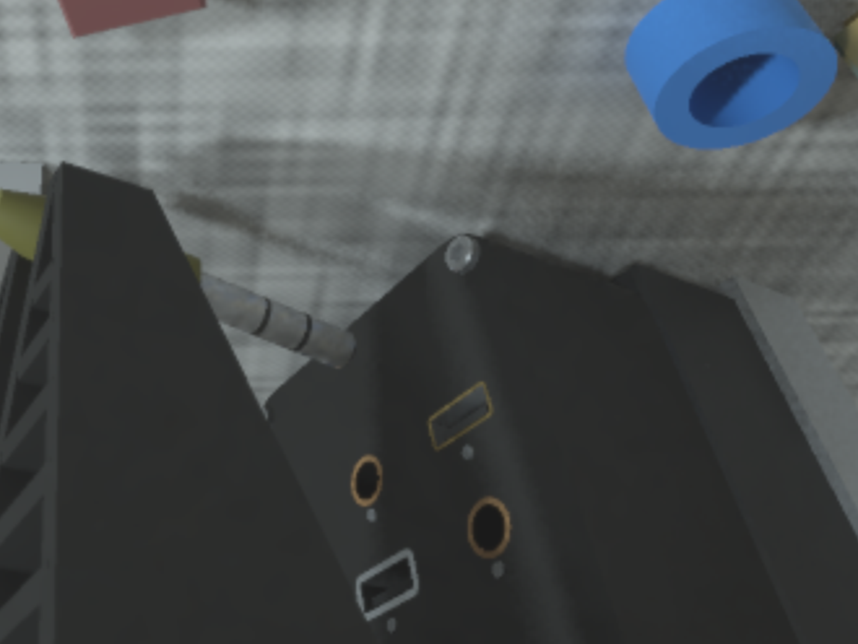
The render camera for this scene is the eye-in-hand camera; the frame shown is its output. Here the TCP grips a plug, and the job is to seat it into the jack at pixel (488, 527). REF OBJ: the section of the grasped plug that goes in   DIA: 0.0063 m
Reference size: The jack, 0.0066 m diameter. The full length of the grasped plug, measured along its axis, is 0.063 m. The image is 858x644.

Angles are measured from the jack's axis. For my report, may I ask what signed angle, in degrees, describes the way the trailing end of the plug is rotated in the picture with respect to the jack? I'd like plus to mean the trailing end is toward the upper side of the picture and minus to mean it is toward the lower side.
+5°
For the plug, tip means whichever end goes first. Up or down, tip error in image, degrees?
Down 5°
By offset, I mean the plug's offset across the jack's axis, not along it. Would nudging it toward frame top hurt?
Yes
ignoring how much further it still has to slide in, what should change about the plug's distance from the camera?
make it closer
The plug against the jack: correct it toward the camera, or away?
toward the camera
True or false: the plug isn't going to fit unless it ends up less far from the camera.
True
